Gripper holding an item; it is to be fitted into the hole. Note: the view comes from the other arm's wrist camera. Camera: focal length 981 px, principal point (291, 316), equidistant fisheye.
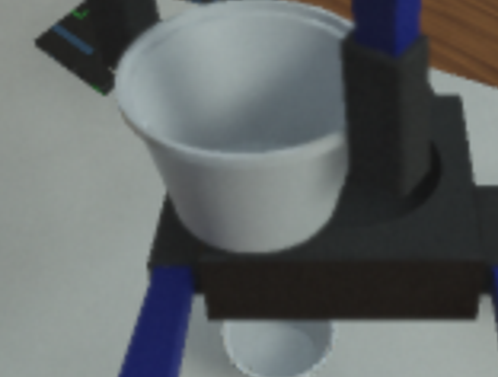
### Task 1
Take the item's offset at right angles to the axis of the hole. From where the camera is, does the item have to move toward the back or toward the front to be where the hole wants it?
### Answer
back
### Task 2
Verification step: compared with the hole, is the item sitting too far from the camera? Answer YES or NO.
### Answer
NO
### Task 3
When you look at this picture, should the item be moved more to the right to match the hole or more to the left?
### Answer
right
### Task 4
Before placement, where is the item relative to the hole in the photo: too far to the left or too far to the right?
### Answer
It's too far to the left.
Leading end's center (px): (255, 194)
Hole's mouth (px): (348, 162)
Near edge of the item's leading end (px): (255, 252)
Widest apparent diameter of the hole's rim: 186 px
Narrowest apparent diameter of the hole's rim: 120 px
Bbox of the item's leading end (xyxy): [175, 142, 335, 252]
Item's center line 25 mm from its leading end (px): (250, 80)
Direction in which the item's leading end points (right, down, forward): [0.01, 0.64, 0.77]
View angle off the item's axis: 46.6°
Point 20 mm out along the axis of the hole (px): (348, 73)
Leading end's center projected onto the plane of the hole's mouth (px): (255, 197)
